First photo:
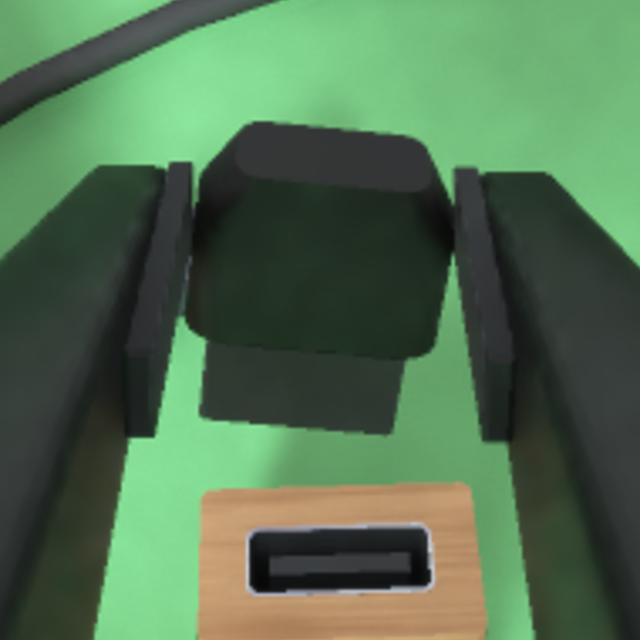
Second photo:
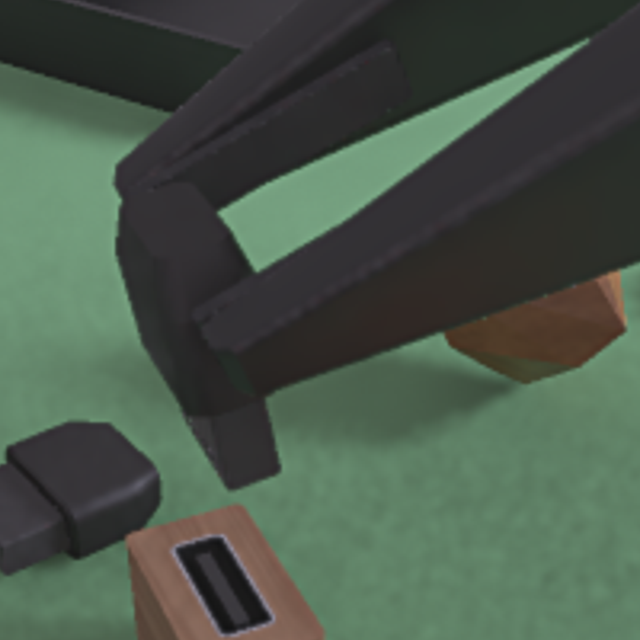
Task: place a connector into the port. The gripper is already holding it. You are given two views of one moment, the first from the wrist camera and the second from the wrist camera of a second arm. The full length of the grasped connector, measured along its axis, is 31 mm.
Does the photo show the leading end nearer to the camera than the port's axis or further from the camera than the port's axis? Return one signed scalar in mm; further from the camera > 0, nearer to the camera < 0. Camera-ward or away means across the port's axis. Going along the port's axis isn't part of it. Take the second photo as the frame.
-4.5
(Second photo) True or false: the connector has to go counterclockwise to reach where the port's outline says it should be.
True.
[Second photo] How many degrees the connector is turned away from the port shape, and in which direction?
3° clockwise
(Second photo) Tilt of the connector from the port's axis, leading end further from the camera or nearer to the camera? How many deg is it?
3° nearer
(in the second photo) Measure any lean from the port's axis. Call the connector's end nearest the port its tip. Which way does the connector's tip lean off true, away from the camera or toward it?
Toward
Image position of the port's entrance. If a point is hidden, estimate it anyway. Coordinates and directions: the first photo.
(339, 559)
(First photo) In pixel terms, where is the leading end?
(296, 403)
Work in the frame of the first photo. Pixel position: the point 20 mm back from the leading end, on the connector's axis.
(320, 246)
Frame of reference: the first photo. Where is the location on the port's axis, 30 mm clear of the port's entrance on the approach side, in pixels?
(345, 383)
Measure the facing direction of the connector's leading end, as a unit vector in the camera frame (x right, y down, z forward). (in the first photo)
[-0.13, 0.89, 0.44]
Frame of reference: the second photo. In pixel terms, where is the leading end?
(231, 444)
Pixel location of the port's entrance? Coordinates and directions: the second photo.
(221, 583)
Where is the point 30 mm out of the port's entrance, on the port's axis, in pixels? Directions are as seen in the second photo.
(212, 408)
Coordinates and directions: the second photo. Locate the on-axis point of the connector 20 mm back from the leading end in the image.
(194, 303)
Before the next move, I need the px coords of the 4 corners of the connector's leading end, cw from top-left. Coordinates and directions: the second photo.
(182, 417), (233, 399), (284, 473), (229, 494)
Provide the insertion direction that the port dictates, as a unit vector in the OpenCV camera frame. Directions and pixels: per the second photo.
[0.00, 0.72, 0.69]
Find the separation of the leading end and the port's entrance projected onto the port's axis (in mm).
27.6
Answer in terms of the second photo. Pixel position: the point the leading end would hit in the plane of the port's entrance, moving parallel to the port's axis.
(237, 605)
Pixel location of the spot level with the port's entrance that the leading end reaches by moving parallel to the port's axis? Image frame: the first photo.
(295, 564)
